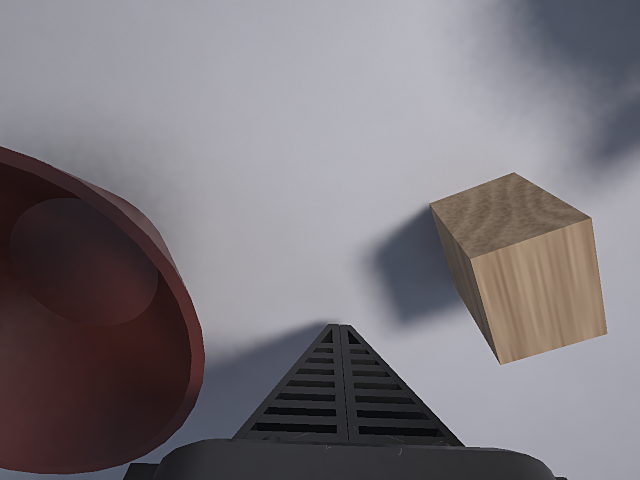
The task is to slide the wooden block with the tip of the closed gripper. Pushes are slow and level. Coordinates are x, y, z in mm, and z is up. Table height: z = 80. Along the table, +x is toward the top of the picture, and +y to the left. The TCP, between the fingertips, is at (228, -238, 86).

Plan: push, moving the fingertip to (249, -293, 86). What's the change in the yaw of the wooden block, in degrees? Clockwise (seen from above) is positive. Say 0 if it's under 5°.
-49

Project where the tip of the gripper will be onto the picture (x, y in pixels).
(502, 281)

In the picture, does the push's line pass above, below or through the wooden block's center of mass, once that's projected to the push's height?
Below it
